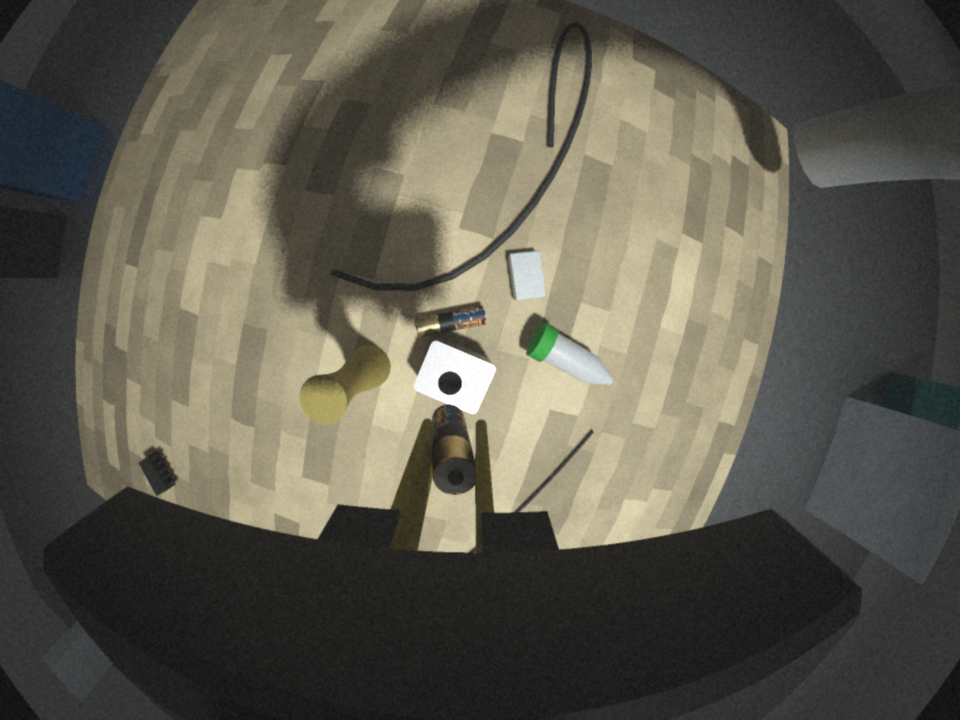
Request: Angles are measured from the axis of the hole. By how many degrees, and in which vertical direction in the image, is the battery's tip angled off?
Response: 4° up

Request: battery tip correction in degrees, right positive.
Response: 3

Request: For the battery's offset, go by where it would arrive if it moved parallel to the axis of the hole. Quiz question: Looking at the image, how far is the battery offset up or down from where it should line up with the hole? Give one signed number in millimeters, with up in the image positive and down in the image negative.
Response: +1.2 mm

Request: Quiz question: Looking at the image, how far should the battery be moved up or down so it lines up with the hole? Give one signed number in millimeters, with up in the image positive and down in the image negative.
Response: -1.2 mm
